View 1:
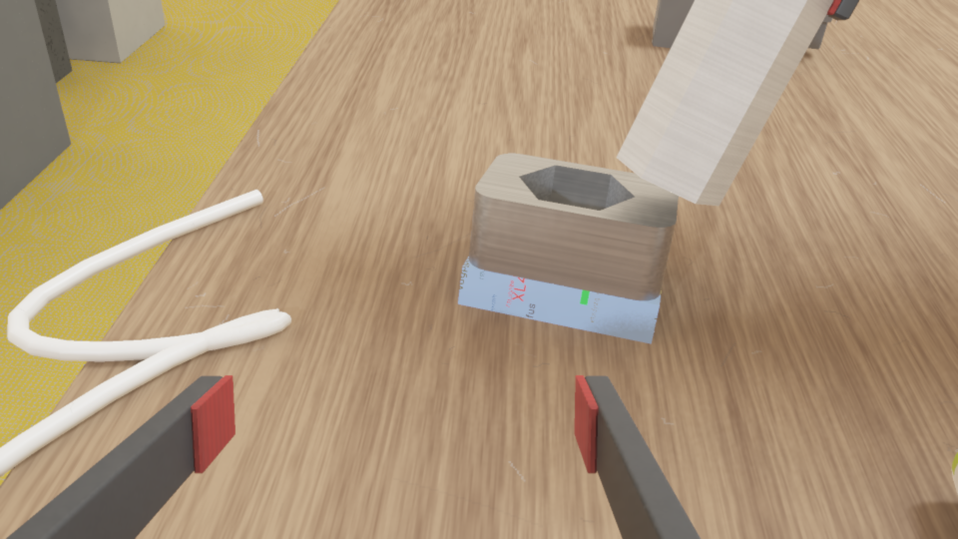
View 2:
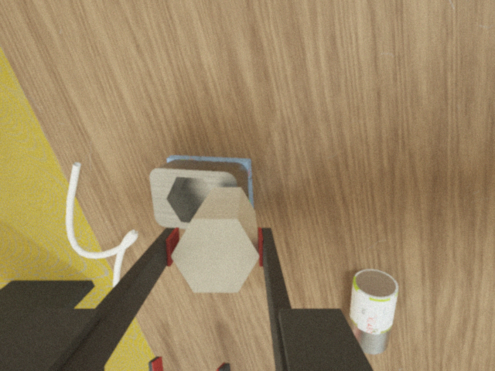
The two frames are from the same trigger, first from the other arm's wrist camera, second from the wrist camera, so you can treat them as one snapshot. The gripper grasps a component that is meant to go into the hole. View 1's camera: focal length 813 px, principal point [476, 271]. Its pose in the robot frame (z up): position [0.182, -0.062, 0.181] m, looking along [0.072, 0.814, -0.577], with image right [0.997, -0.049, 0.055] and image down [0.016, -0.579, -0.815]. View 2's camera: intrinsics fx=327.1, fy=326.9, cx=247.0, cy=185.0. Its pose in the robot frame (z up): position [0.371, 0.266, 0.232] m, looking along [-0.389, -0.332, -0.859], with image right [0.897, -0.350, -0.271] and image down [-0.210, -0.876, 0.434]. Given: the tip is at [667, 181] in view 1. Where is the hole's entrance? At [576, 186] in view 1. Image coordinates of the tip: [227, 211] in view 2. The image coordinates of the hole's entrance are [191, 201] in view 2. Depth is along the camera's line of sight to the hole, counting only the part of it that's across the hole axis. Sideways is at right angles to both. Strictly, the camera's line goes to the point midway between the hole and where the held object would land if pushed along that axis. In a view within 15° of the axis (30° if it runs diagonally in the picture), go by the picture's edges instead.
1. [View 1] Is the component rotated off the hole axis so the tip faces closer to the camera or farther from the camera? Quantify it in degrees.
10° closer
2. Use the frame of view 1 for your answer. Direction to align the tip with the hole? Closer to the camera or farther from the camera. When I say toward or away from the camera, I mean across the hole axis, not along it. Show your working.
View 1: tip at [667, 181], hole at [576, 186]
View 2: tip at [227, 211], hole at [191, 201]
Let g be the gap along the axis, d the offset away from view 1's camera, and s the offset to the right in view 1
s ≈ 30.7 mm
In view 1 it looks 6.0 mm out along the axis: 0.93 g + 0.36 d - 0.02 s = 6.0
In view 2 it looks 21.2 mm across the axis (down is positive): -0.78 d + 0.62 s = 21.2
Solving: g = 8.2 mm, d = -2.8 mm
So: farther
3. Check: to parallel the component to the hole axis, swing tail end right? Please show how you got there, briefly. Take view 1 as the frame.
Tip at [667, 181]
50 mm back along its center line: [740, 43]
If it were straight, that would be at [698, 33]
The difference has a component of 45.4 px right
At about 3.23 px/mm, that's 45.4 / 3.23 = 14.1 mm
Its tail end leans asin(14.1 / 50) = 16° that way, so its tip points left
So: no
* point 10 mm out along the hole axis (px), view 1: [580, 160]
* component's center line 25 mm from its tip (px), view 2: [224, 220]
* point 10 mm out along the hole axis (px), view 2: [185, 206]
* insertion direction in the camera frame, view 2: [0.28, -0.31, 0.91]
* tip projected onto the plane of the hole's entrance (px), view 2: [231, 206]
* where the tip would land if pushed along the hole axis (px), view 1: [662, 203]
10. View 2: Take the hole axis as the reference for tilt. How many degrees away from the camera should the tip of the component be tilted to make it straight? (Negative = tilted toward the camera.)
-19°
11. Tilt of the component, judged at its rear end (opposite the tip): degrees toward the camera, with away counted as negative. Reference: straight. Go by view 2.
19°
